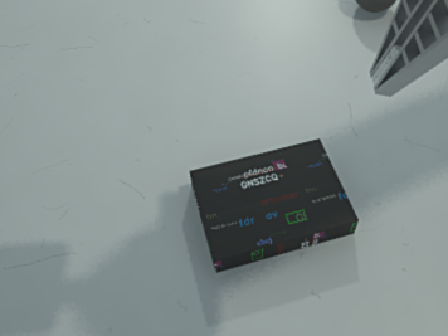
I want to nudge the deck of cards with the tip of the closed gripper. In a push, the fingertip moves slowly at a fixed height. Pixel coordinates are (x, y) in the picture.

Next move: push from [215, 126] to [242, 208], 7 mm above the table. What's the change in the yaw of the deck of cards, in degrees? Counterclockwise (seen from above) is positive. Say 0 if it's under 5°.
29
